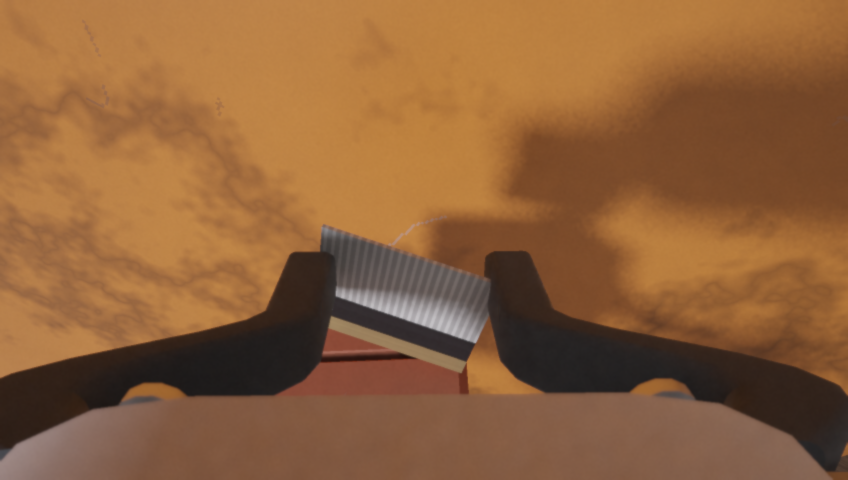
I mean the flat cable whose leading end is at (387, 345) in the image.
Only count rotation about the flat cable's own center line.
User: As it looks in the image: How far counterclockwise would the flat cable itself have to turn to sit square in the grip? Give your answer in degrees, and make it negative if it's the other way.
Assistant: 16
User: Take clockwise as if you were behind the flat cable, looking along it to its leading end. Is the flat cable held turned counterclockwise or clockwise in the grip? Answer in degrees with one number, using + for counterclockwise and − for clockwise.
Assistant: -16
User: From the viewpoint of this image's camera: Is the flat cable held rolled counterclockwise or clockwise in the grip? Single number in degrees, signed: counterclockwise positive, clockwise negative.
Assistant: -16
